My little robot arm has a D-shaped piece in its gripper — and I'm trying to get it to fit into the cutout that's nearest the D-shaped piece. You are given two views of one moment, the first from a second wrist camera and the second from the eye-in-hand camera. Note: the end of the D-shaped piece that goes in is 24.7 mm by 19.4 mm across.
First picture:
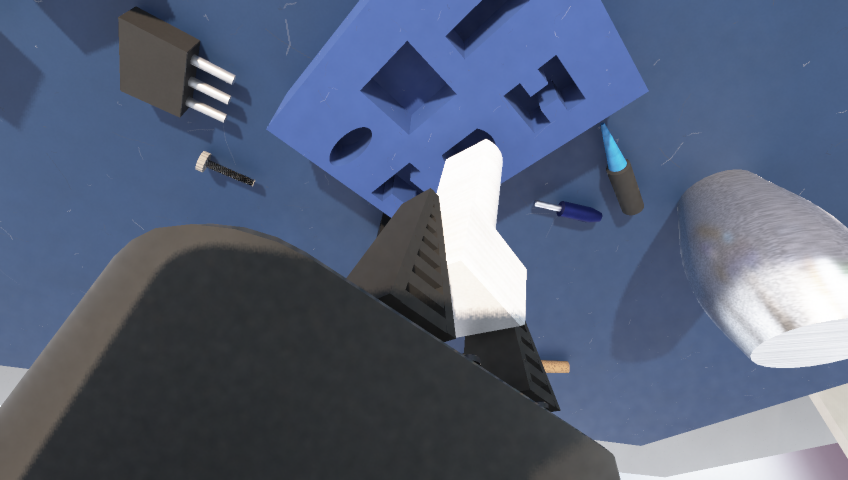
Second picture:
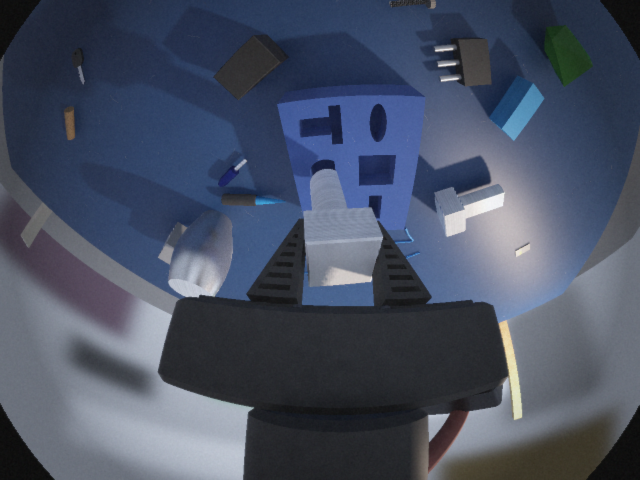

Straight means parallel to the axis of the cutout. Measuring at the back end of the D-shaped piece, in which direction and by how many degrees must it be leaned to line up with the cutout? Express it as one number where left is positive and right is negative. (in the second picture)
+6.9°

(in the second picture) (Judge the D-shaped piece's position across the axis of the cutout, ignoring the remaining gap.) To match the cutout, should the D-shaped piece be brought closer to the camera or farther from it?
Closer

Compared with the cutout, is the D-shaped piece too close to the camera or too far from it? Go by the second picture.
Too far

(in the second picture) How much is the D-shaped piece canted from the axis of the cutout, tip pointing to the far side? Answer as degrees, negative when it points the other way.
6.4

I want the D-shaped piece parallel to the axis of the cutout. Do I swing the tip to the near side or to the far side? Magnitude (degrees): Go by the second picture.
6.4° to the near side

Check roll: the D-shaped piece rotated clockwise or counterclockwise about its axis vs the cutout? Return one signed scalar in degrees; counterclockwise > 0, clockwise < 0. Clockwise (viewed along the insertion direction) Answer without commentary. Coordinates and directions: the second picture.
-6.5

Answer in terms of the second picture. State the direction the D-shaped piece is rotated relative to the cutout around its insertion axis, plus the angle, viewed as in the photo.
clockwise, 6.5°
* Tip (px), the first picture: (473, 161)
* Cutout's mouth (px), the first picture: (469, 152)
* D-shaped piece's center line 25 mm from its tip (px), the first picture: (466, 198)
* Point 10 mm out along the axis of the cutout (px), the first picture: (469, 165)
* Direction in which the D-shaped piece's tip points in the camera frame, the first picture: [0.20, -0.72, 0.66]
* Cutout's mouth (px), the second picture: (326, 173)
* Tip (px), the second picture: (326, 183)
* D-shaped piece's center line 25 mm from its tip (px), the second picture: (330, 203)
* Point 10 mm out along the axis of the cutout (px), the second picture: (325, 181)
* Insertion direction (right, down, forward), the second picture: [0.04, -0.76, 0.65]
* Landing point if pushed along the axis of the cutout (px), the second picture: (326, 176)
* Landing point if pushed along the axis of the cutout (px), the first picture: (473, 148)
